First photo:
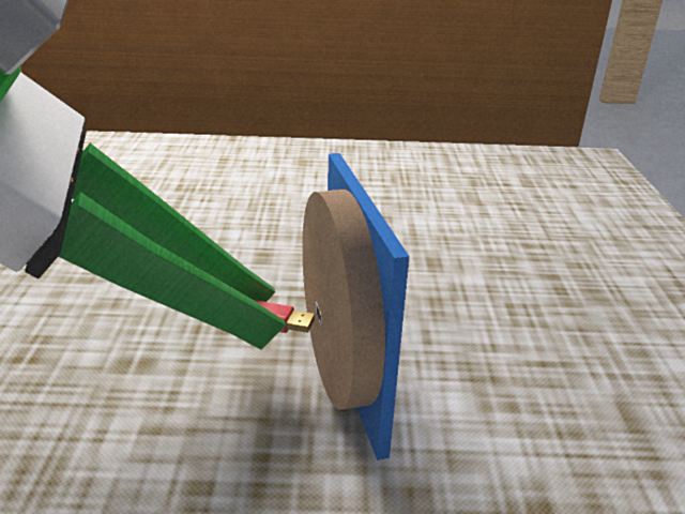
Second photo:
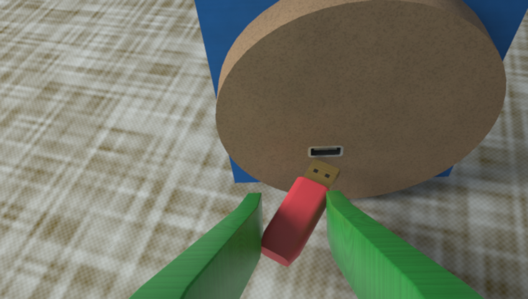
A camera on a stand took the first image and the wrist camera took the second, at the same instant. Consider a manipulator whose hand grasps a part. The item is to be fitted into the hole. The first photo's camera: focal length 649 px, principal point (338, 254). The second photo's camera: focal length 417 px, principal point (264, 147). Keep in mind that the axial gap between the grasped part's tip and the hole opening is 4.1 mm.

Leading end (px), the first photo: (311, 323)
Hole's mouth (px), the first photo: (318, 313)
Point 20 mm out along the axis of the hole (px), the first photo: (281, 318)
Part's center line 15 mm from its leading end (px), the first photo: (284, 318)
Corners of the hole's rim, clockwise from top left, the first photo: (316, 303), (321, 316), (321, 324), (316, 311)
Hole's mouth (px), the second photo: (325, 151)
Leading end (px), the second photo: (327, 166)
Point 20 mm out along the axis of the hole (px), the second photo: (329, 191)
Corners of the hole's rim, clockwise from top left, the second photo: (310, 148), (341, 147), (340, 154), (310, 155)
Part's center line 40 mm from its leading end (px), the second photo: (281, 243)
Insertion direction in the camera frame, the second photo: [0.01, -0.78, 0.63]
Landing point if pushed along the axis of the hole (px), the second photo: (326, 158)
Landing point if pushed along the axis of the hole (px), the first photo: (318, 322)

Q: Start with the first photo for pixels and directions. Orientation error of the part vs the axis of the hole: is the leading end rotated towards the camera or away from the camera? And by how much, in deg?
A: Towards, 26 deg

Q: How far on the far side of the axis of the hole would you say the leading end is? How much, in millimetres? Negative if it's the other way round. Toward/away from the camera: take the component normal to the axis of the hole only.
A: 2.5

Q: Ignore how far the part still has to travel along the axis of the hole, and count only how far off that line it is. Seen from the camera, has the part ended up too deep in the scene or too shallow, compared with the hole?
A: Too deep

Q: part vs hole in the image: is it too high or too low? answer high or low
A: low

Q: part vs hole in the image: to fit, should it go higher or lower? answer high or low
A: high

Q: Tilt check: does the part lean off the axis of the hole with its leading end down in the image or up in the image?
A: Down

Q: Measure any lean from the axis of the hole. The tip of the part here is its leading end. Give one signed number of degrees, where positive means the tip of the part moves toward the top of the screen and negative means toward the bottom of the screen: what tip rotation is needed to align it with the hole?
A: 16

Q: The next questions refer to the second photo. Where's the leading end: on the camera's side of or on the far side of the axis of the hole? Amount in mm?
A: Far side, 5.1 mm

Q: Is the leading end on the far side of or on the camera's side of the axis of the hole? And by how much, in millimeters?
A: Far side, 5.1 mm
